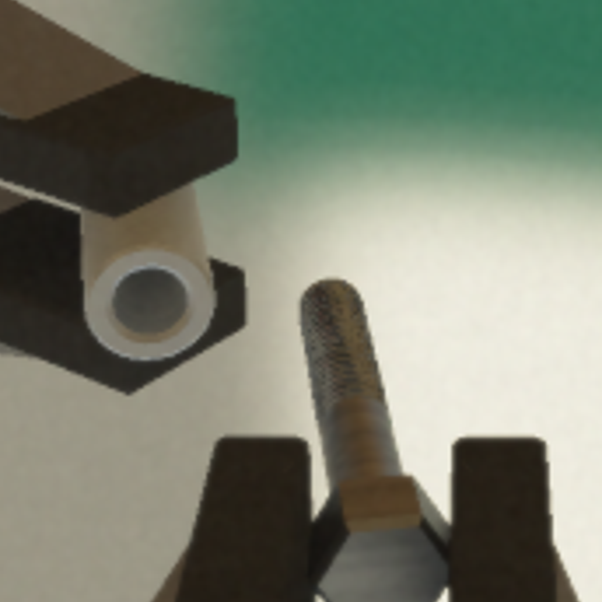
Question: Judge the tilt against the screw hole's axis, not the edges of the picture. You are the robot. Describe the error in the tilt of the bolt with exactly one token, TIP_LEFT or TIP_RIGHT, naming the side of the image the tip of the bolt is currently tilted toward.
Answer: TIP_RIGHT

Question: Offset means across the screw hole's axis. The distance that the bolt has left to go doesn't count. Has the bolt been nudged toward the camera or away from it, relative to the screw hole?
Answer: Away from it

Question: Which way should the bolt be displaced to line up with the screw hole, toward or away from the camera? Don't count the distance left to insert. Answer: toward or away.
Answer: toward

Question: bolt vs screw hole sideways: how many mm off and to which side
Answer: 15.5 mm, right

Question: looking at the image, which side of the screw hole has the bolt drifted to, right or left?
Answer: right

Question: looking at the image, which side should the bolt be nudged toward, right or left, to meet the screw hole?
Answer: left
